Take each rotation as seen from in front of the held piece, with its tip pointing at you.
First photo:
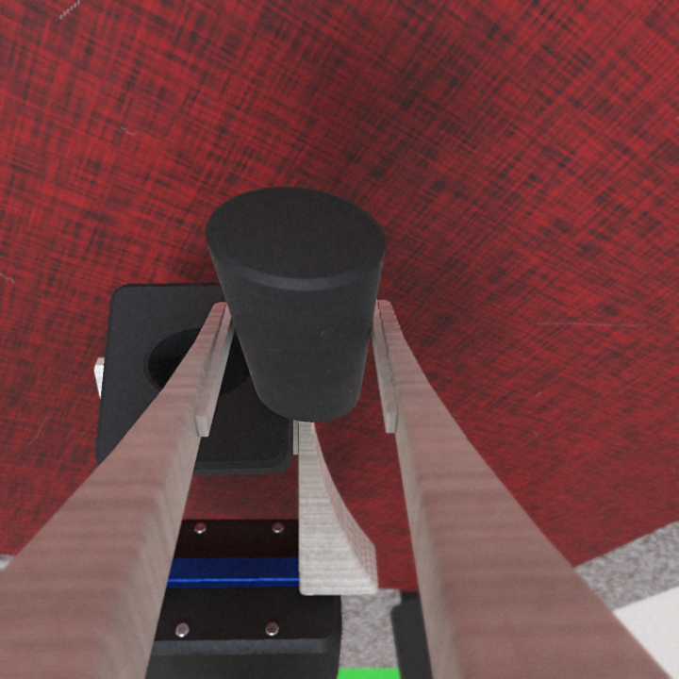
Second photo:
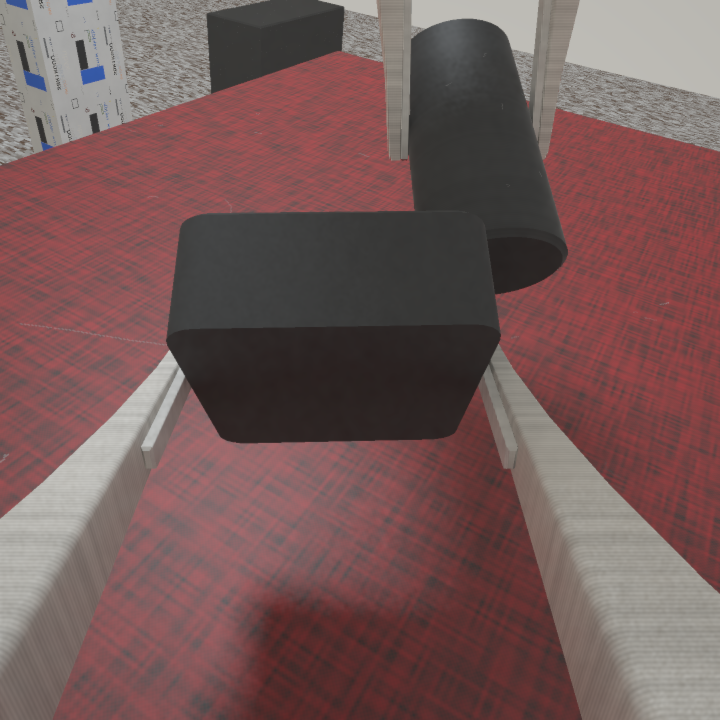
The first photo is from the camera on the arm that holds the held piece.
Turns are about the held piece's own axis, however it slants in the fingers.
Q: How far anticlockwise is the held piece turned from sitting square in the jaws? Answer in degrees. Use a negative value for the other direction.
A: 9.3
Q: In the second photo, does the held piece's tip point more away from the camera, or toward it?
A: Toward
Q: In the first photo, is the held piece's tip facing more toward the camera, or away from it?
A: Away
